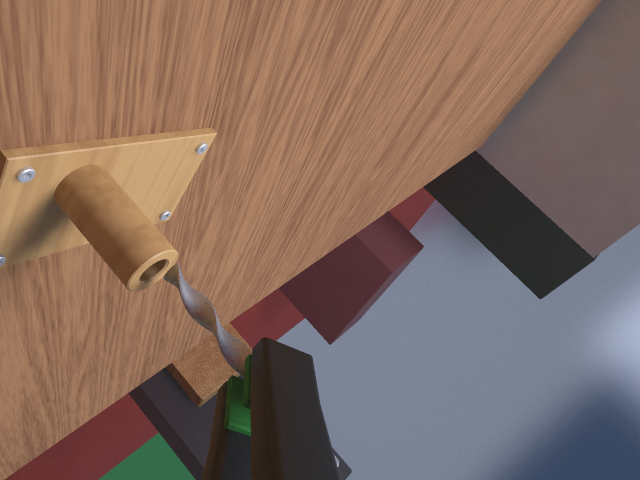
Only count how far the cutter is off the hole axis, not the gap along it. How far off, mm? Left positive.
-3.5 mm
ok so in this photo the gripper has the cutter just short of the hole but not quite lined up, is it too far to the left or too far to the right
too far to the right
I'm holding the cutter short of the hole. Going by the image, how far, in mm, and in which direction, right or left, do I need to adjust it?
3.5 mm, left
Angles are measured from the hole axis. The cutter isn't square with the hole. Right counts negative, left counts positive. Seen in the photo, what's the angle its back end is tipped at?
2°
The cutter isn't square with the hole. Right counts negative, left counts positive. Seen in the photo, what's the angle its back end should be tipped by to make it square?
-2°
